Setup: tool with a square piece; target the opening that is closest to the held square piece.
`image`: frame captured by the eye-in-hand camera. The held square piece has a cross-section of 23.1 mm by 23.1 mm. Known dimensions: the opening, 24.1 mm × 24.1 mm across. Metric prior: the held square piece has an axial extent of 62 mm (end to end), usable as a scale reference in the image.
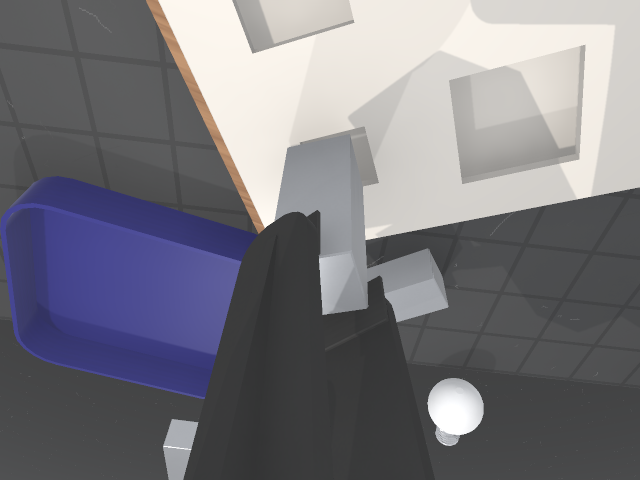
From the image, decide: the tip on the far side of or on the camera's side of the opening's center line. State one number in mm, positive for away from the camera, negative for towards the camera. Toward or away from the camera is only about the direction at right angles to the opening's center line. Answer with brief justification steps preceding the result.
Tip at (326, 167), opening at (340, 163)
Gap along the axis ≈ 0.7 mm
Pushed straight in, it lands at (326, 166)
Its miss has a component of 3.9 px away from the camera
Scale that way ≈ 2.36 px/mm
Offset = 3.9 / 2.36 = 1.7 mm
So: +1.7

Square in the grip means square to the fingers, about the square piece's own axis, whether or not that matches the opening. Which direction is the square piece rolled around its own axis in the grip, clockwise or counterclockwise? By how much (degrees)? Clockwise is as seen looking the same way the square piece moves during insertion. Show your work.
Across its tip, its midline runs from (297, 172) to (355, 161)
Square in the fingers, that would run from (303, 181) to (350, 151)
So it's rolled about 23° clockwise
So: Clockwise, 23°

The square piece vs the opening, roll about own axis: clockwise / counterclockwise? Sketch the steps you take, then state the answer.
Across its tip, its midline runs from (297, 172) to (355, 161)
Matched to the opening, that would run from (298, 173) to (355, 160)
So it's rolled about 2° clockwise
So: Clockwise

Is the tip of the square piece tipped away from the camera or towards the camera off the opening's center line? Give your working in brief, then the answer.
If it were straight, the square piece would be seen about 30° from end-on
It's seen about 32° from end-on
Its rear end leans 32 - 30 = 2° away from the camera, so its tip points towards the camera
So: Towards

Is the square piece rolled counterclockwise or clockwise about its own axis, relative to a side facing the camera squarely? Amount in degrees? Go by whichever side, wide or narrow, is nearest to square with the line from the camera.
Counterclockwise, 17°
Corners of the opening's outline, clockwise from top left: (299, 142), (364, 126), (379, 182), (318, 196)
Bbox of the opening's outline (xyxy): [299, 126, 379, 196]
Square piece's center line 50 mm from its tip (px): (321, 259)
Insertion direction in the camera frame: [0.06, -0.64, 0.76]
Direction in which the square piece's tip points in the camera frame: [0.04, -0.67, 0.74]
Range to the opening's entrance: 17.7 cm
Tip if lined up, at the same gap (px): (340, 164)
